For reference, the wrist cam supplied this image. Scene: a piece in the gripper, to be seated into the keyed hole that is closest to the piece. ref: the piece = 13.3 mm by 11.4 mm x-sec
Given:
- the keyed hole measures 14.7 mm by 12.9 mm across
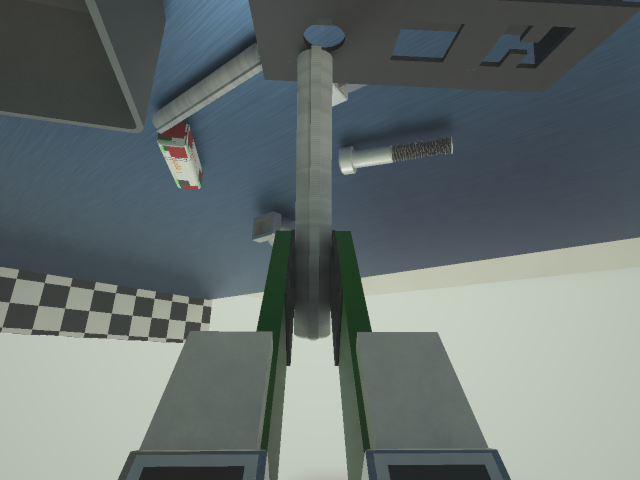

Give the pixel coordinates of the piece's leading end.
[315, 57]
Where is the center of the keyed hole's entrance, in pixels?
[324, 38]
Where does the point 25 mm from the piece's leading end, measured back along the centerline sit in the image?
[314, 131]
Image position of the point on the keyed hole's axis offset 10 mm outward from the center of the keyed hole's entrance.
[323, 68]
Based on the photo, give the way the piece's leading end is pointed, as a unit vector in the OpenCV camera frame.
[0.01, -1.00, 0.06]
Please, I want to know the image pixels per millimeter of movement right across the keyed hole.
3.3
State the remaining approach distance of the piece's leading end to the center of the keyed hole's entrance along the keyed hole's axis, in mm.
0.6 mm
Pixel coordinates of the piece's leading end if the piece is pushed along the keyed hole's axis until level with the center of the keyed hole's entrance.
[315, 55]
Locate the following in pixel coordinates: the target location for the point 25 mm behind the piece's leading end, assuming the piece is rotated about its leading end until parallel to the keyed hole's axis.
[312, 128]
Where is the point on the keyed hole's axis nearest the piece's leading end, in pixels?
[324, 40]
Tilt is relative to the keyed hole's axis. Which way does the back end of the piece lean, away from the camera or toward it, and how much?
Away from the camera, 5 degrees.
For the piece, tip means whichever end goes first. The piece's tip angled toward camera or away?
toward
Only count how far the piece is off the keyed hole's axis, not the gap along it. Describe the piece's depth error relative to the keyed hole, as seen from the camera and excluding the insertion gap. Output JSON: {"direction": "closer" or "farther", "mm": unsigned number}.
{"direction": "farther", "mm": 8.3}
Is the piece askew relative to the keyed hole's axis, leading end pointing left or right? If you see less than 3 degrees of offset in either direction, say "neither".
neither
